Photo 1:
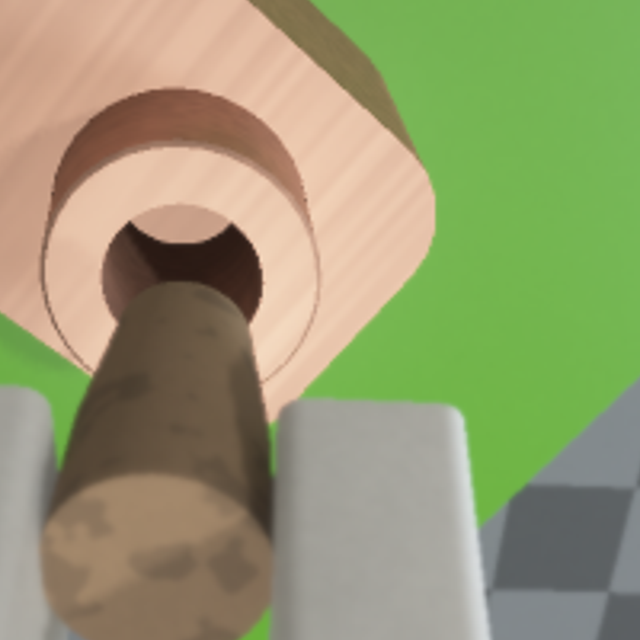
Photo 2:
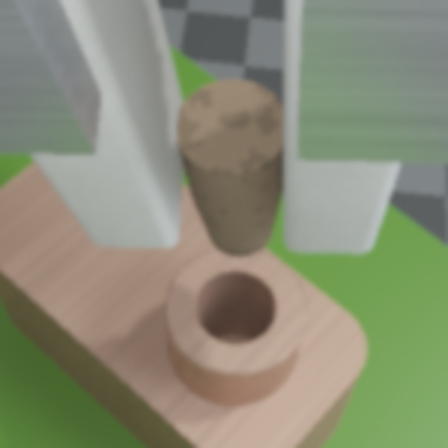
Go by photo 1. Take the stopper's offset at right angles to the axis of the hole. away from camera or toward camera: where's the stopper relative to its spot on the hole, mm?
toward camera, 3.1 mm

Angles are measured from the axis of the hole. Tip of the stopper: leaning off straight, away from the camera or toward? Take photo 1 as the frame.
Toward

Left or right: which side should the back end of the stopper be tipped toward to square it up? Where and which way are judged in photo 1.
Right

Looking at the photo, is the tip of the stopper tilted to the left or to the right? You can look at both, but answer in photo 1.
To the right.

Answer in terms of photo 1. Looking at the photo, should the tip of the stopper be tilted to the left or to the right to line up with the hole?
To the left.
